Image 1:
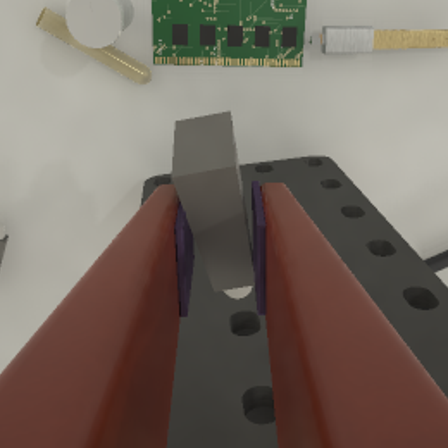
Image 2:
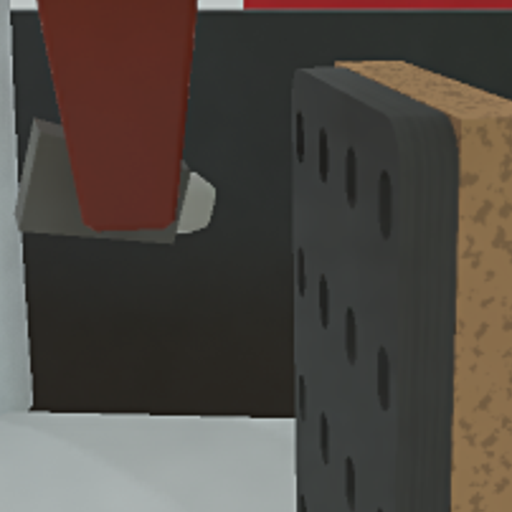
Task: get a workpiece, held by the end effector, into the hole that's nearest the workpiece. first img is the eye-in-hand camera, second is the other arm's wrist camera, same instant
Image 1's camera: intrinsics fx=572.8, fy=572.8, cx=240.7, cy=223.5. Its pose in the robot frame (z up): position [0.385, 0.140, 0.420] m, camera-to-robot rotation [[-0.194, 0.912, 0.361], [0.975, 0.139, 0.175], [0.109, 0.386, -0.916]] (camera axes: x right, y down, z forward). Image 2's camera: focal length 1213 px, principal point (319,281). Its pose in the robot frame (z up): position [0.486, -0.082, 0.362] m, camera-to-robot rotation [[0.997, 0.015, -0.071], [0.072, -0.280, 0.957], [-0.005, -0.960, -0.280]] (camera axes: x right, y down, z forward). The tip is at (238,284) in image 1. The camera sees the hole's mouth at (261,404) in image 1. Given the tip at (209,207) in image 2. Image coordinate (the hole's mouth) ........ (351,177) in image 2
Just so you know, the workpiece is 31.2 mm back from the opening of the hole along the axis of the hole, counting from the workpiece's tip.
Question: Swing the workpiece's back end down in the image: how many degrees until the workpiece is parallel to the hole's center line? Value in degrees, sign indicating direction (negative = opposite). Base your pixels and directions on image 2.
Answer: 13
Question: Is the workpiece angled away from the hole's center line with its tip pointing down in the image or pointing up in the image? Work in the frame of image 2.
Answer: down
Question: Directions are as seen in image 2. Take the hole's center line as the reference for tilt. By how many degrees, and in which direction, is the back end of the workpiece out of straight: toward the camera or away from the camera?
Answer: 9°, toward the camera
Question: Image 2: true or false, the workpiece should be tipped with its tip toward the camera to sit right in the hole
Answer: true
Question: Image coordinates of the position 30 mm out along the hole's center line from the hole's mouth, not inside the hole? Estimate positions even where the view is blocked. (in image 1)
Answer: (250,297)
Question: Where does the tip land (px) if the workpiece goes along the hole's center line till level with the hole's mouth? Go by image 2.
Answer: (353,199)
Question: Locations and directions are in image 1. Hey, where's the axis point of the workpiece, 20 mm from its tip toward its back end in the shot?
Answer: (221,216)
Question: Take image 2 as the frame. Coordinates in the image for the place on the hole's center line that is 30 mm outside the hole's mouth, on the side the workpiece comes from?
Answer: (212,184)
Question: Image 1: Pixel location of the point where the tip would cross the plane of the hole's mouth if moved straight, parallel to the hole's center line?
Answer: (250,393)
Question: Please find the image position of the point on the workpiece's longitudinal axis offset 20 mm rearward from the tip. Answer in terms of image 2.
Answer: (115,190)
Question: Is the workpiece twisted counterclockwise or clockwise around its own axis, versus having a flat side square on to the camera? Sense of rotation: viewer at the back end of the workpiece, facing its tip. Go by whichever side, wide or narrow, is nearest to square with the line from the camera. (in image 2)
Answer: clockwise
